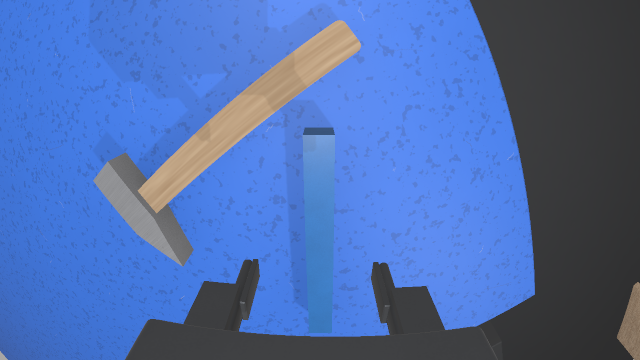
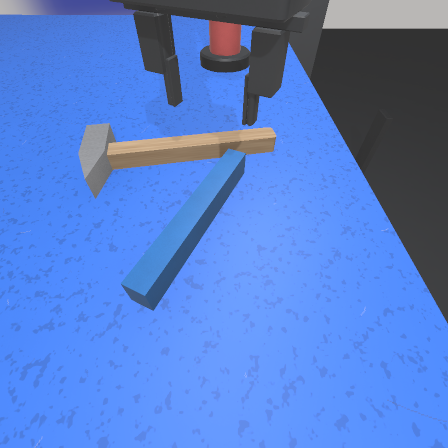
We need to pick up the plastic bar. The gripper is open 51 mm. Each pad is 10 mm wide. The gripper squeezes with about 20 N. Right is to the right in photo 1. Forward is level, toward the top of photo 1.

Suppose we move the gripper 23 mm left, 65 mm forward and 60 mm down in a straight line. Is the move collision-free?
Yes.
